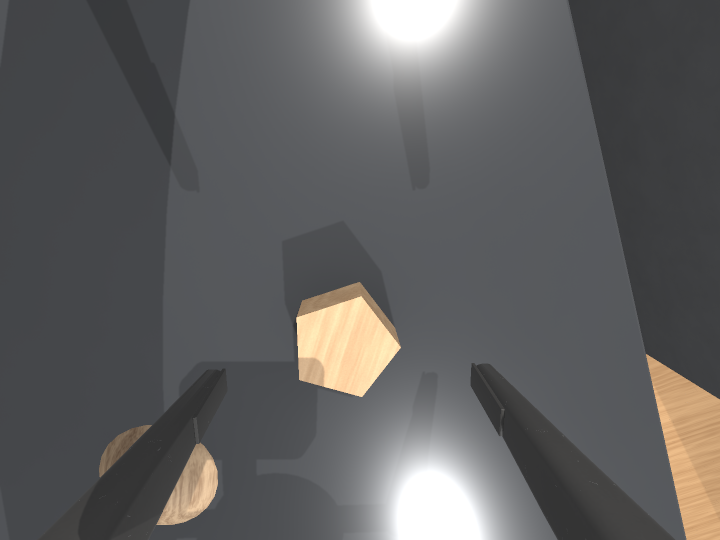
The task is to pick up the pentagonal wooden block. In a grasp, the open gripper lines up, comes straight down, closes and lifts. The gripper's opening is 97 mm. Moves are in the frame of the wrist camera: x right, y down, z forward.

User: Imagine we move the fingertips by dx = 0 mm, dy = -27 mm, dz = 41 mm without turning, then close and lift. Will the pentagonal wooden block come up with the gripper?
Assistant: Yes
